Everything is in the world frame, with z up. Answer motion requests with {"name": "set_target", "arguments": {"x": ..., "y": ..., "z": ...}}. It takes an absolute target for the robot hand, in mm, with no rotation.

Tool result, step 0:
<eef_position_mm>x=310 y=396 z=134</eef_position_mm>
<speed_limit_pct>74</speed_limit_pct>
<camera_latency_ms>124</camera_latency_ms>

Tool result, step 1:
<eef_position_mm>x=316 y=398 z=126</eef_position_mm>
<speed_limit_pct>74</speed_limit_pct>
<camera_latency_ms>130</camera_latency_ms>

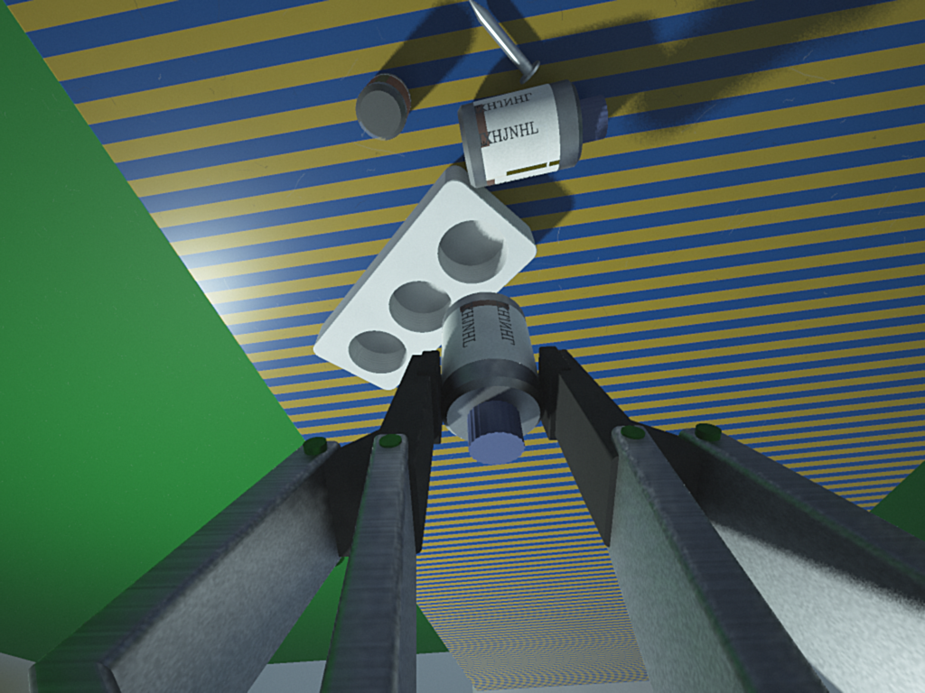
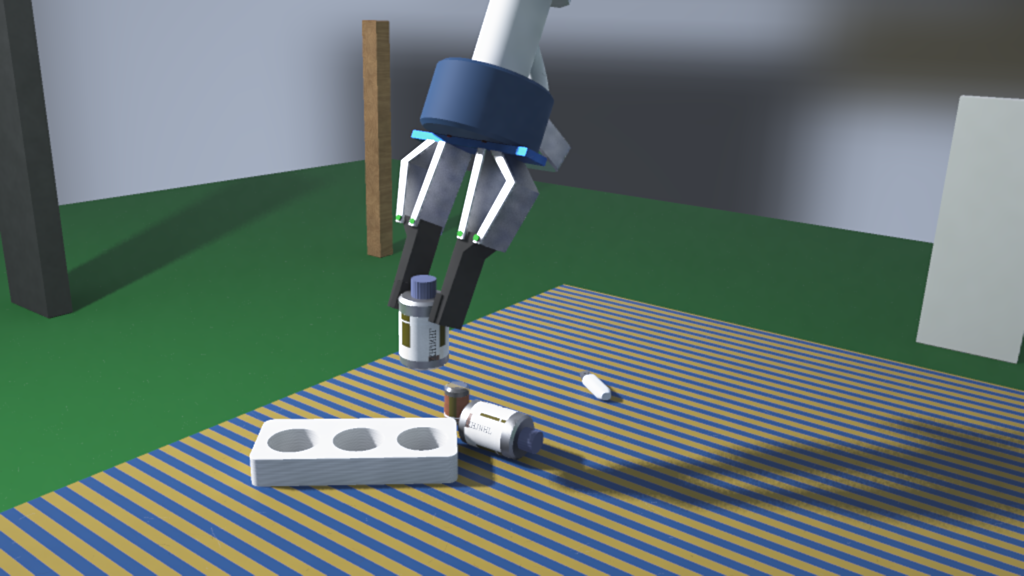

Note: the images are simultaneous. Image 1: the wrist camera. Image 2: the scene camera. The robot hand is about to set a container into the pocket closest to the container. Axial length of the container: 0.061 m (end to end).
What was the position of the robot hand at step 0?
x=310 y=396 z=134
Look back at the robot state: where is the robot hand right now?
x=316 y=398 z=126
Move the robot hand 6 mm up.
{"name": "set_target", "arguments": {"x": 316, "y": 398, "z": 132}}
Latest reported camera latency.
130 ms
